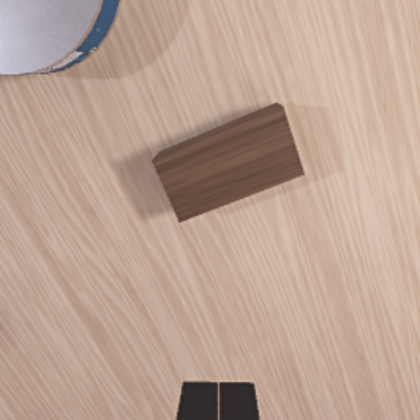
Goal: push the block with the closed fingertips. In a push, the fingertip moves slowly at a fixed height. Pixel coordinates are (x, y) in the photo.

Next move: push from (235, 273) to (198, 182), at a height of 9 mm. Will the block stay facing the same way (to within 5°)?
No.
